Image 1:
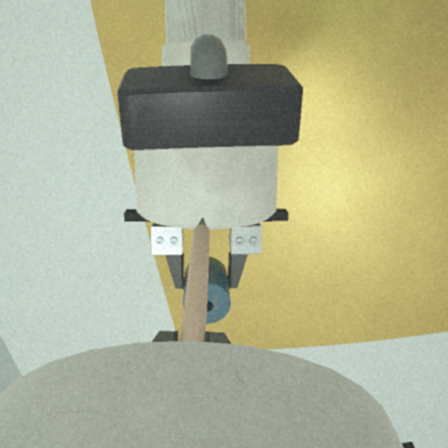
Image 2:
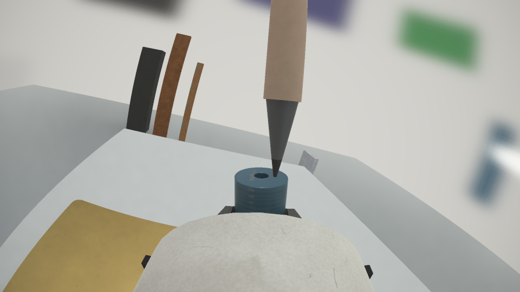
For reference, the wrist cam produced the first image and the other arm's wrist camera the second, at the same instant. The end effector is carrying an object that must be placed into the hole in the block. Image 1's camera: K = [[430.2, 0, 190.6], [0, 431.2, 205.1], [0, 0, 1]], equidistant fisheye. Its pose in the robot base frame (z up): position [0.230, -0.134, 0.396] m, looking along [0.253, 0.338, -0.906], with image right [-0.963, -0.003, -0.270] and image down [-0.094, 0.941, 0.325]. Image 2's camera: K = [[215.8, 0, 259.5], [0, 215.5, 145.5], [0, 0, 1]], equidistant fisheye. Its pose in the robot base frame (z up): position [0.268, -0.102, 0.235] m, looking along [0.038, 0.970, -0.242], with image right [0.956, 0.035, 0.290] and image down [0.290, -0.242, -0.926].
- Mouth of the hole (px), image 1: x=206, y=306
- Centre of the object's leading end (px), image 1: x=202, y=217
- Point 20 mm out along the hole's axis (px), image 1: x=207, y=327
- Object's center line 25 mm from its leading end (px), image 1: x=200, y=243
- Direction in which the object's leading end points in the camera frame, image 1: [0.06, -0.37, 0.93]
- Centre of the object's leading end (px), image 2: x=274, y=176
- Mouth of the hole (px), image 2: x=261, y=175
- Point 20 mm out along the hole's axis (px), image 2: x=263, y=137
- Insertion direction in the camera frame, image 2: [-0.04, 0.97, 0.24]
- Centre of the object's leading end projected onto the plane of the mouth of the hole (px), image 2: x=267, y=268
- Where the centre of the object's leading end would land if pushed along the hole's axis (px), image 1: x=202, y=199
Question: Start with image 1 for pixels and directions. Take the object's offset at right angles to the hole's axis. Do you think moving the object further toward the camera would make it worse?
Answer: Yes
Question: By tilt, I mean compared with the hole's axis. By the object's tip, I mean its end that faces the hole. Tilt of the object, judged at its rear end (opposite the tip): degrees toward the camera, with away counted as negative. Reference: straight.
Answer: -2°
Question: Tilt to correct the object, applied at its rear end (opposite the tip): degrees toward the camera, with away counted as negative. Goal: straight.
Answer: 2°
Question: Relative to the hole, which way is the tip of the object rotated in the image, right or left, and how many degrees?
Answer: Right, 2 degrees
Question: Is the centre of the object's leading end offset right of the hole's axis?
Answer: No
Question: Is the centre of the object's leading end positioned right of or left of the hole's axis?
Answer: Left
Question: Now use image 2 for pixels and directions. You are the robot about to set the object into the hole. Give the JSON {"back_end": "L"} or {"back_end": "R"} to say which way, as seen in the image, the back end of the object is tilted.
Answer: {"back_end": "R"}
